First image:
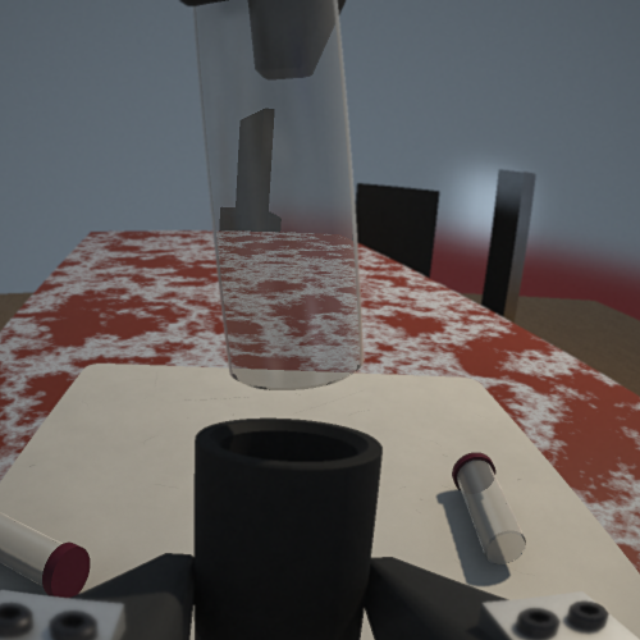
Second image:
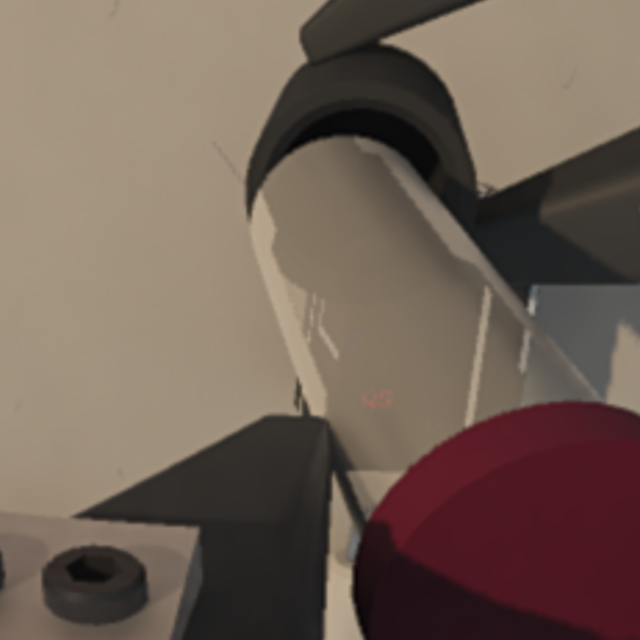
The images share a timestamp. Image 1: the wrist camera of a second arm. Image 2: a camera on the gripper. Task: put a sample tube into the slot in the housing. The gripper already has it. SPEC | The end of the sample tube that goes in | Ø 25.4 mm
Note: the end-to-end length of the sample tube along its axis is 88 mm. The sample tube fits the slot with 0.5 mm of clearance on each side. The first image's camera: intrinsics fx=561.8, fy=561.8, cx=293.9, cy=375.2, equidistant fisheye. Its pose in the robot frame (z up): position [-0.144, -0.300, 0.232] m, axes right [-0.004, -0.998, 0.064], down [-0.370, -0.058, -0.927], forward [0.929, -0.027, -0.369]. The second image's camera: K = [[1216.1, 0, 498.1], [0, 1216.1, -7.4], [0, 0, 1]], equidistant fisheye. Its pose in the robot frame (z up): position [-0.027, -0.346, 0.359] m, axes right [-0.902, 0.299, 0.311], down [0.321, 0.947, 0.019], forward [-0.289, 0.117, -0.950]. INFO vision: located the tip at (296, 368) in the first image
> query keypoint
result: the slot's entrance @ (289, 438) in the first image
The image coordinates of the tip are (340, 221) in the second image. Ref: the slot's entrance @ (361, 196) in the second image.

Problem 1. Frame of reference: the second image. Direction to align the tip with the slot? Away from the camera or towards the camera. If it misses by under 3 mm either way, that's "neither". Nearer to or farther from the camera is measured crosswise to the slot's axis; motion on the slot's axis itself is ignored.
neither

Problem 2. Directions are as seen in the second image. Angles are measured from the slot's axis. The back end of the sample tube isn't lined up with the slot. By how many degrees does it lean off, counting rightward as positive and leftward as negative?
+13°

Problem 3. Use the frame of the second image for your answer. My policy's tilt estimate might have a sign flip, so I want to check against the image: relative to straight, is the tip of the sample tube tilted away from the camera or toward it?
The tip is tilted toward the camera.

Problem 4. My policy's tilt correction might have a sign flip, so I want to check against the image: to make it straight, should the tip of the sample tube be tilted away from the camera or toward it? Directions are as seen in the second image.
The tip should be tilted away from the camera.

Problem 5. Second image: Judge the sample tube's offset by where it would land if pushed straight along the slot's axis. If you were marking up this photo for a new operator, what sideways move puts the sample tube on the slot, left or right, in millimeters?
Right, 3 mm

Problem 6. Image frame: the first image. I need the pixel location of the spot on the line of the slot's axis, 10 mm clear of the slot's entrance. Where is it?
(292, 386)

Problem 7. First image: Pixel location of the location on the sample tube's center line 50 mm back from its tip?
(273, 97)

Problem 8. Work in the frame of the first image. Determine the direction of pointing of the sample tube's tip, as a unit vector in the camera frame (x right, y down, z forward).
[0.08, 0.94, 0.33]

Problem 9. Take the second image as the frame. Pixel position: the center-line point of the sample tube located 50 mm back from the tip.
(433, 388)

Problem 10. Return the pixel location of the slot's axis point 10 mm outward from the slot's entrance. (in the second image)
(360, 214)

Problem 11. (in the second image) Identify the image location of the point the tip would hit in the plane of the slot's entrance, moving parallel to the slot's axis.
(343, 197)

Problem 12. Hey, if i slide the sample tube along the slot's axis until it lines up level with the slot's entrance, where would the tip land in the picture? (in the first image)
(292, 435)
